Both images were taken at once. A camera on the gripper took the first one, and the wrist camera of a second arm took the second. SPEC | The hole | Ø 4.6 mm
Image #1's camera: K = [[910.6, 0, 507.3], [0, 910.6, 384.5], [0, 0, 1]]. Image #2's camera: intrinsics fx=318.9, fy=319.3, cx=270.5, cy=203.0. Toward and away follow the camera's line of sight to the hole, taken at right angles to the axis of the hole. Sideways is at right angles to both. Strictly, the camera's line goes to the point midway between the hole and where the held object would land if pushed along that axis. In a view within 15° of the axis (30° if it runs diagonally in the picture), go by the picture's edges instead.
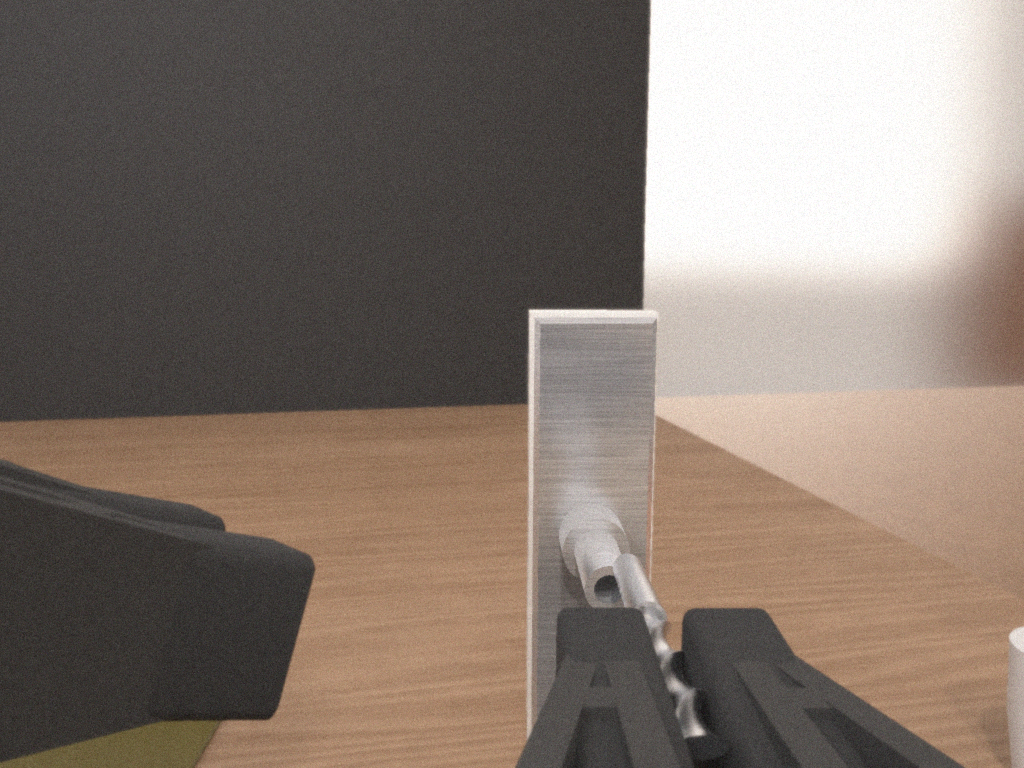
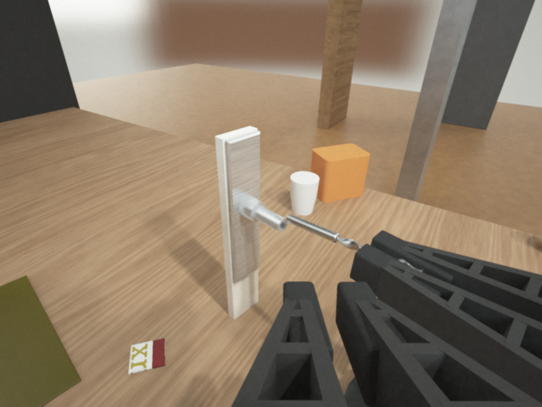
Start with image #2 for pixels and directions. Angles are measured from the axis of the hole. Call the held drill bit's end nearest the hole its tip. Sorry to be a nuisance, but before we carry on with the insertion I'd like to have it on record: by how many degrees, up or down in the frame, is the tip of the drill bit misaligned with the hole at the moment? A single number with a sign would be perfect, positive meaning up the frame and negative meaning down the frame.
-4°
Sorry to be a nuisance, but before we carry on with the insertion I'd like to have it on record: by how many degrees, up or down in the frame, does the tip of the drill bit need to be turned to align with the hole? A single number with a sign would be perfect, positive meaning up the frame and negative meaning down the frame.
+4°
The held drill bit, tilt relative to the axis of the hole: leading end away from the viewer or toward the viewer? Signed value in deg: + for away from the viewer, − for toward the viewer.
+8
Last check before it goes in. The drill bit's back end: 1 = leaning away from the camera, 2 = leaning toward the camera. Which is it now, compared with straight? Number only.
2
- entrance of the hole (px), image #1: (609, 589)
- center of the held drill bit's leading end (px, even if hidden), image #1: (627, 567)
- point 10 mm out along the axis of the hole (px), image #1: (618, 616)
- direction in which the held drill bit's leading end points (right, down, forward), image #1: [0.04, -0.01, 1.00]
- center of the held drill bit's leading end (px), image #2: (288, 218)
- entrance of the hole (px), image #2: (282, 225)
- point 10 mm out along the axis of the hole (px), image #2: (298, 234)
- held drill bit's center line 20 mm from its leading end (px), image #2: (320, 231)
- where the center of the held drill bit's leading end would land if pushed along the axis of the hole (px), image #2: (286, 216)
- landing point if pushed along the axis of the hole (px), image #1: (625, 564)
